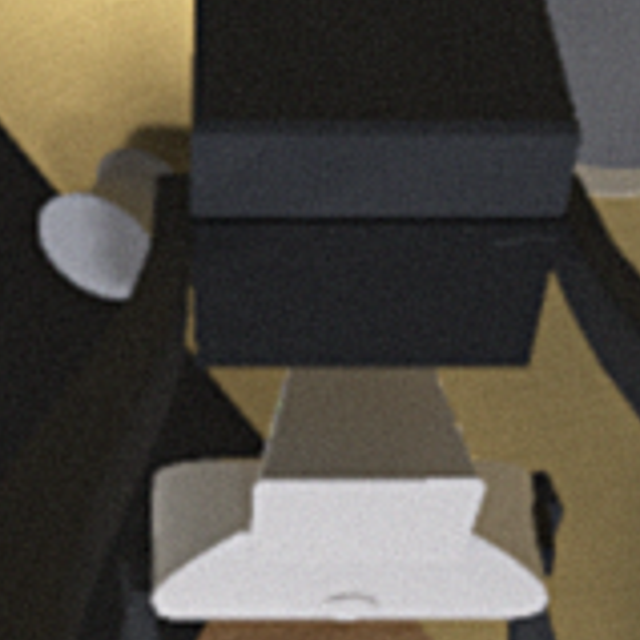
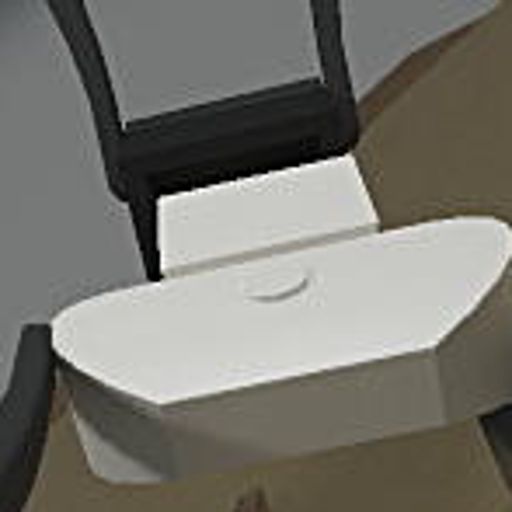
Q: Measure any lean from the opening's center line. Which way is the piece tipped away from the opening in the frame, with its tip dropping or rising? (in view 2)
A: rising
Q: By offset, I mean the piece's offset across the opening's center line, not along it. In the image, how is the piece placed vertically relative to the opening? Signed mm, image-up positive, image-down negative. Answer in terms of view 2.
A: +3 mm
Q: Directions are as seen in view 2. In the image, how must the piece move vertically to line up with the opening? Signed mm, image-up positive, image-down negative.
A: -3 mm
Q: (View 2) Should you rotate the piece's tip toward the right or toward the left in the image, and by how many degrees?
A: Toward the right, 2°
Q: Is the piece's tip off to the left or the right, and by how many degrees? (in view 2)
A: The left, 2°
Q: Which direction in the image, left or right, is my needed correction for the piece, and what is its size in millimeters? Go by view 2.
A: Left, 2 mm
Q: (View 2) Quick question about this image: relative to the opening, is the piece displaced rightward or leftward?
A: It's displaced rightward.
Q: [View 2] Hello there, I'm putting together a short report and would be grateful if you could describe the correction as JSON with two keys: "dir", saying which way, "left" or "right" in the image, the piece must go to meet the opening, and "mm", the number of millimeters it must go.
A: {"dir": "left", "mm": 2}
